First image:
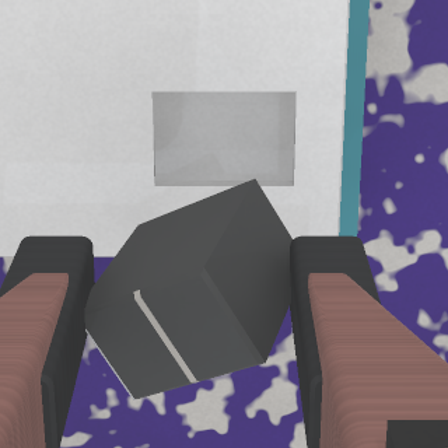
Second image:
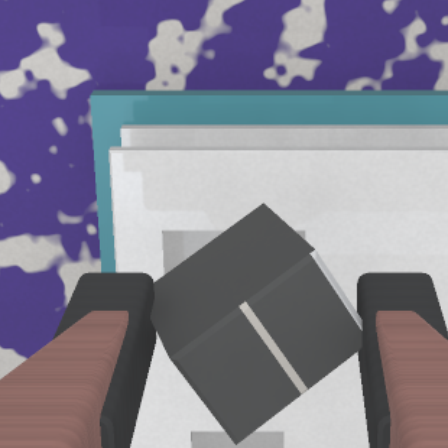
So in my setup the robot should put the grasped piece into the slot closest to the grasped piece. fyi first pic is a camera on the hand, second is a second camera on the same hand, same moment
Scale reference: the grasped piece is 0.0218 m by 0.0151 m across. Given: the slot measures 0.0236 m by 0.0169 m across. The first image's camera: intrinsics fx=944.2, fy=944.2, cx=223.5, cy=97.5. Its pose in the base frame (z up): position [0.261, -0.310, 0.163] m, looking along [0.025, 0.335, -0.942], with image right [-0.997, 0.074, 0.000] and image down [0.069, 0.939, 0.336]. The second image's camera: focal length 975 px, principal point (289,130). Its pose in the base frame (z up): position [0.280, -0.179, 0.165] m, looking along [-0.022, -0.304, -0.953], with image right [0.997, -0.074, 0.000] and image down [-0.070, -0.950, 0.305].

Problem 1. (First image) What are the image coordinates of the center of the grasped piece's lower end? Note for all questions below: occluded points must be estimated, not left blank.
(222,241)
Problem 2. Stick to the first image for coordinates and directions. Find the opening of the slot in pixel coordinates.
(224,139)
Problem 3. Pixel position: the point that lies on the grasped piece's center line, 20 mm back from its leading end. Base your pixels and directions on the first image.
(174,323)
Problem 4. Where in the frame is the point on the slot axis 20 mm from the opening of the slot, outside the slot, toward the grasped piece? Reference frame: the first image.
(224,191)
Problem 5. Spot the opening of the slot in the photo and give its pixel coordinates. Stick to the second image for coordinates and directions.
(234,276)
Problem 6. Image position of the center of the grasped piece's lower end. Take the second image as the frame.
(228,285)
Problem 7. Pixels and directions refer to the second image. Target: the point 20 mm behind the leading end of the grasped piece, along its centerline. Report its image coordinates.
(268,339)
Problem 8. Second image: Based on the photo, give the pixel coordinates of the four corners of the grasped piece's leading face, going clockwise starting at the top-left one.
(143,293), (261,207), (309,278), (196,363)
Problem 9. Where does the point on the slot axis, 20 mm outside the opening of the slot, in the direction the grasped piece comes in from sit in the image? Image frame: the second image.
(227,337)
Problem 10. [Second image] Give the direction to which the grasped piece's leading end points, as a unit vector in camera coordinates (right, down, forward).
[-0.31, -0.19, 0.93]
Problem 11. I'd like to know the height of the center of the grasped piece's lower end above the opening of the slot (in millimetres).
19.7 mm
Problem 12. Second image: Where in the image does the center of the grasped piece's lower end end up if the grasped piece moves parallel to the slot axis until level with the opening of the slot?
(235,231)
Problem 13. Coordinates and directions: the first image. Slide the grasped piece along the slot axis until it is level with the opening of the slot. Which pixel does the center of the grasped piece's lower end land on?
(222,185)
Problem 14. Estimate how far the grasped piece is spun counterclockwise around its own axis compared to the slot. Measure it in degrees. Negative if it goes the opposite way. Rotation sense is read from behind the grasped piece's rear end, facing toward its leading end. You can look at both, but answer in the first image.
31
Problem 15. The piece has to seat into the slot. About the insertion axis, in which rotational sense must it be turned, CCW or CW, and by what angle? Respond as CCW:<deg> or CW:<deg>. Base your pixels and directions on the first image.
CW:31
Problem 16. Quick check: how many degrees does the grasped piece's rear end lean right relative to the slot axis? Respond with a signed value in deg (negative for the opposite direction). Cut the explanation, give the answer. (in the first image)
-18
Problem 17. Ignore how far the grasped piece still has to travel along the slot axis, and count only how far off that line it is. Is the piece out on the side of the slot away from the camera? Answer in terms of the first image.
Yes
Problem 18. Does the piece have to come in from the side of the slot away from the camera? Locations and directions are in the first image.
Yes
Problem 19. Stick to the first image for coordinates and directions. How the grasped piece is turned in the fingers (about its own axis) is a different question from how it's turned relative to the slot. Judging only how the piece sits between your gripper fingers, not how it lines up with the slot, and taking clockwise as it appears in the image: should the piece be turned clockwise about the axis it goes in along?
Yes
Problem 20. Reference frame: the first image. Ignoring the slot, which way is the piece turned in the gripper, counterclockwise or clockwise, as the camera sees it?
It's turned counterclockwise in the gripper.
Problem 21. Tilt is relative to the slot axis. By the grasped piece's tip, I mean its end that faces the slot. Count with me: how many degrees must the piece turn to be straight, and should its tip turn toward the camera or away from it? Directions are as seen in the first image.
6 degrees, away from the camera.
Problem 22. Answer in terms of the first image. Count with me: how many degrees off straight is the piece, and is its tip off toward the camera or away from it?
6 degrees, toward the camera.
